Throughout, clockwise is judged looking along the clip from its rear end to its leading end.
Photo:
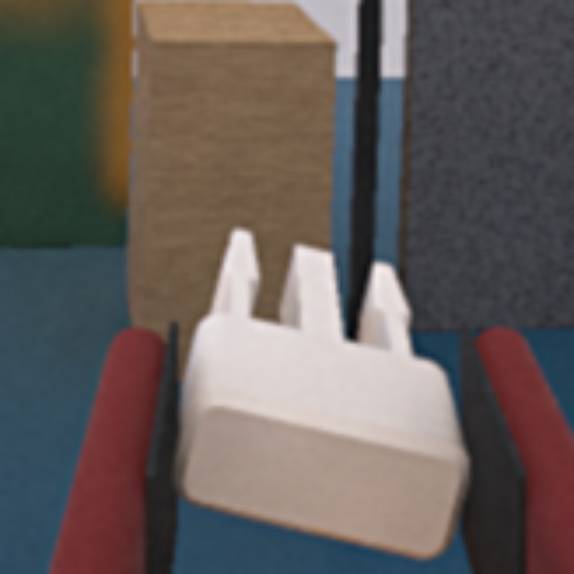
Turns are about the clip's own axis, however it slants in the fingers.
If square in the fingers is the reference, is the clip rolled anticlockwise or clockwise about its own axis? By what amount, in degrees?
Clockwise, 14°
